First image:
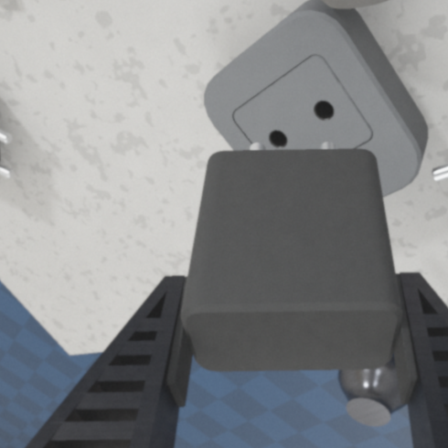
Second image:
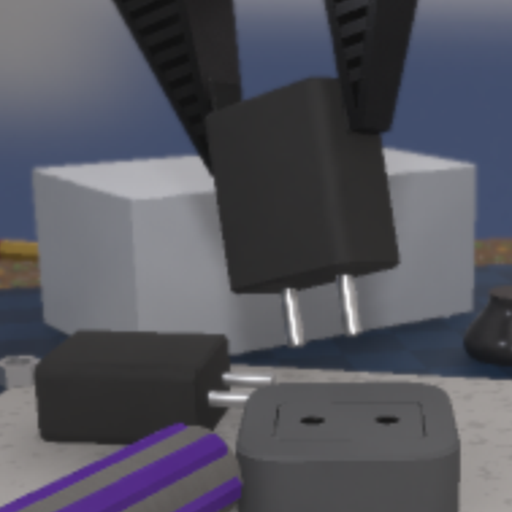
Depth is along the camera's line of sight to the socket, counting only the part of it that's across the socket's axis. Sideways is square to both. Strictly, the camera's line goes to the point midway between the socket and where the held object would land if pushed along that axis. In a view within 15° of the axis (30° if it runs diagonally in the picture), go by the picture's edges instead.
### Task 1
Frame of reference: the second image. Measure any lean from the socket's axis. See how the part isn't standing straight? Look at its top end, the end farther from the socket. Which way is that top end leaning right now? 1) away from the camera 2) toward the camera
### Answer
1
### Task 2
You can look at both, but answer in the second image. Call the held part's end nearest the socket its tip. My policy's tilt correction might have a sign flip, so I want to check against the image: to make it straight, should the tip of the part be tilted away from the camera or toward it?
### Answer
The tip should be tilted away from the camera.
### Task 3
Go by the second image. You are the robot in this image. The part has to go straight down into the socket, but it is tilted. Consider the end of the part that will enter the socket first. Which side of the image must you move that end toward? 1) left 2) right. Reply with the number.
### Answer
1
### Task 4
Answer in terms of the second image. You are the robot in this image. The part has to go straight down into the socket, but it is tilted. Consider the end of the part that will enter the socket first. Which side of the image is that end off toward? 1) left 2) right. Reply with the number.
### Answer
2
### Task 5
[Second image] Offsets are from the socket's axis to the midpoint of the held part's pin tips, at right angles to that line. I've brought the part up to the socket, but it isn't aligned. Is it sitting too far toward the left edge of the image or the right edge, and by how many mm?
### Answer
The left edge, 6.2 mm
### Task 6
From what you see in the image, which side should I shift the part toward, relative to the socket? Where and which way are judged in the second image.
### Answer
The right
